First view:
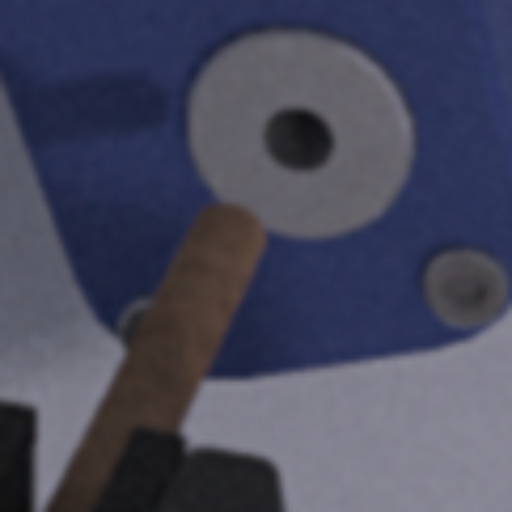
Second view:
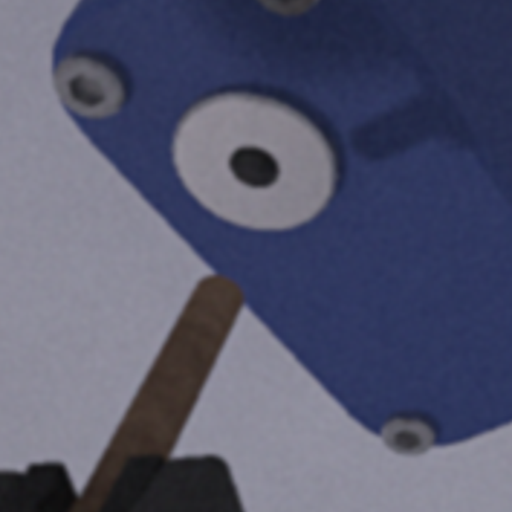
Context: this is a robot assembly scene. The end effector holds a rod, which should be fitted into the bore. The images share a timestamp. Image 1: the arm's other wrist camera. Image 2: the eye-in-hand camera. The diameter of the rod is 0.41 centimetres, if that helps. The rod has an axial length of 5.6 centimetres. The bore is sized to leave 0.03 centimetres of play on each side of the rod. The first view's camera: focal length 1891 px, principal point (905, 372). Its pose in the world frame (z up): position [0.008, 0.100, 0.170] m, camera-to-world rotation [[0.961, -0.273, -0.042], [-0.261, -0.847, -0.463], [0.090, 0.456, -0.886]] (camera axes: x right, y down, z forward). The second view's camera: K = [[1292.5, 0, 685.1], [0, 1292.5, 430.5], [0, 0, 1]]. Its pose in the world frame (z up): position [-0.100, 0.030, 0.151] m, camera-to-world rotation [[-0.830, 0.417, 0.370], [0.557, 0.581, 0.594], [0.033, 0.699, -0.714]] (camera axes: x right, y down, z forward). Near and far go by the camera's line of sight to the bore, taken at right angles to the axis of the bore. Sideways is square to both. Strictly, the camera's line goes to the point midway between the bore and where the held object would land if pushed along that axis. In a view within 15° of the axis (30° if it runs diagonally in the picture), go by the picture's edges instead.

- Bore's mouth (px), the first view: (298, 139)
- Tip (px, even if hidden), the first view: (232, 227)
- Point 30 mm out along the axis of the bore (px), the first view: (190, 334)
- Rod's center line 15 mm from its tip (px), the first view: (160, 375)
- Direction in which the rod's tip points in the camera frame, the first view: [-0.04, -0.58, 0.81]
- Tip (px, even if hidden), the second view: (221, 293)
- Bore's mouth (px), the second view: (254, 167)
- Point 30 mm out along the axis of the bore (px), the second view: (174, 382)
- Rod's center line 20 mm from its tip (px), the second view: (150, 430)
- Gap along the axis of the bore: 17.8 mm
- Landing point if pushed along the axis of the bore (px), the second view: (263, 175)
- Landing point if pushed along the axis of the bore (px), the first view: (292, 124)
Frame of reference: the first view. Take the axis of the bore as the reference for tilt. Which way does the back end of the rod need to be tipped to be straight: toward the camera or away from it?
The back end needs to be tipped toward the camera.
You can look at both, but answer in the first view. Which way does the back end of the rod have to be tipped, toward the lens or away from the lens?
Toward the lens
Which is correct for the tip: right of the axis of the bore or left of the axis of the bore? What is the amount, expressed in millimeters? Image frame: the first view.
Left, 0.8 mm
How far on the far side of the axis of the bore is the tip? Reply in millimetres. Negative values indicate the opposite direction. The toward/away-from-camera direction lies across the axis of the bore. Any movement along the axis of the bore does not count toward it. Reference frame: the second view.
0.5
